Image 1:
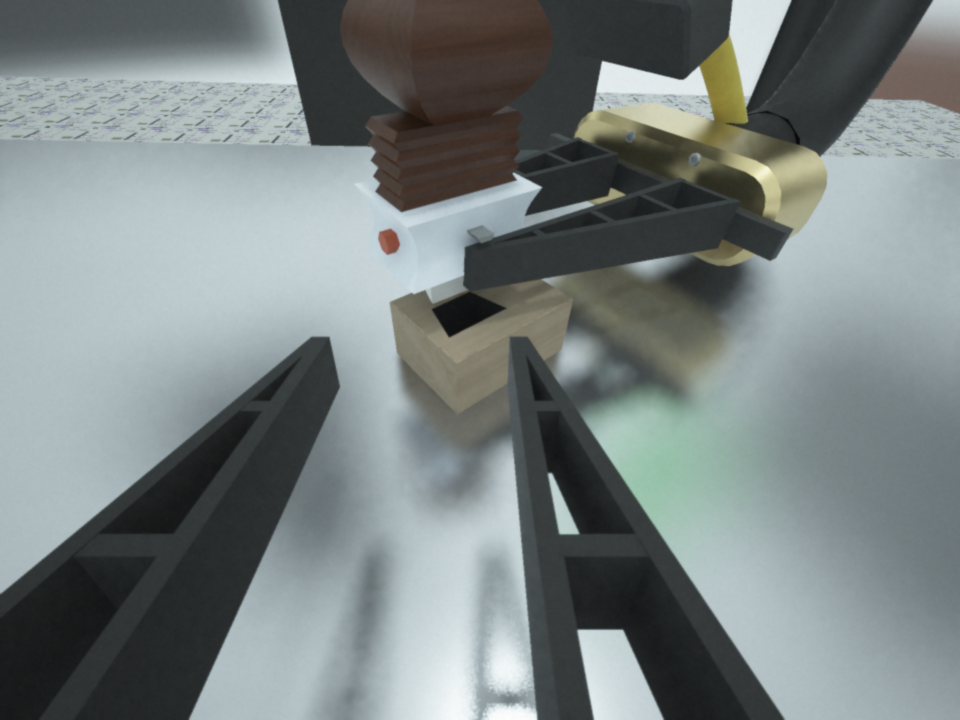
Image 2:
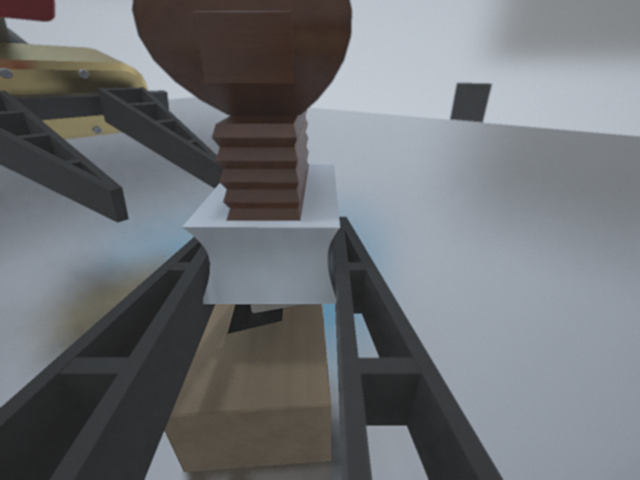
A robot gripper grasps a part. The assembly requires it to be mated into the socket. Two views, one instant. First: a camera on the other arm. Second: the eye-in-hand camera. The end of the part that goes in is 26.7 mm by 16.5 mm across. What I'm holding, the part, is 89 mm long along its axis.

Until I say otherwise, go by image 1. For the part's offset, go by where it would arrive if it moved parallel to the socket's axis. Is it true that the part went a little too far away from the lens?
Yes
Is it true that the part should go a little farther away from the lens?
No
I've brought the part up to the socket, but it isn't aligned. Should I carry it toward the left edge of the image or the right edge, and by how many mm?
The right edge, 5.0 mm
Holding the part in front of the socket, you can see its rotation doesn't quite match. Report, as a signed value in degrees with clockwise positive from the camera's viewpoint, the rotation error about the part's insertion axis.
+3.8 degrees
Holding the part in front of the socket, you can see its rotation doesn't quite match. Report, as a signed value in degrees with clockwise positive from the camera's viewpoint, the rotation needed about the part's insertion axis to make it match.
-3.8 degrees
